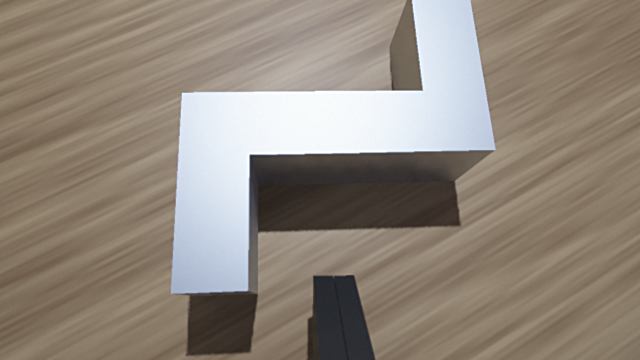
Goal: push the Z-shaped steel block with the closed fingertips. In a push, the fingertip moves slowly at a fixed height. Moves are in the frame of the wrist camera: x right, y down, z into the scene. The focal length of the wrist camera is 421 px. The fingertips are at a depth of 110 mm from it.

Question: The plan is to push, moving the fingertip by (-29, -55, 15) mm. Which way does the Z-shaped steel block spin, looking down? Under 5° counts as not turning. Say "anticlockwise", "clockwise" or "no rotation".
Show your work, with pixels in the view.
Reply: The push goes from (332, 302) to (232, 100).
In the view, it goes mostly up.
The center of mass is at (334, 141).
The push's line passes left of the center of mass.
Pushing up, left of the center of mass, turns it clockwise.
Answer: clockwise

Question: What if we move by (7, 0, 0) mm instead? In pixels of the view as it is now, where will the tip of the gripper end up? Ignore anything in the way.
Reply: (360, 302)

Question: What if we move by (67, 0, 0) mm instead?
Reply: (590, 302)

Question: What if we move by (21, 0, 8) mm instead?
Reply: (407, 293)

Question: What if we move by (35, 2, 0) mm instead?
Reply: (467, 311)
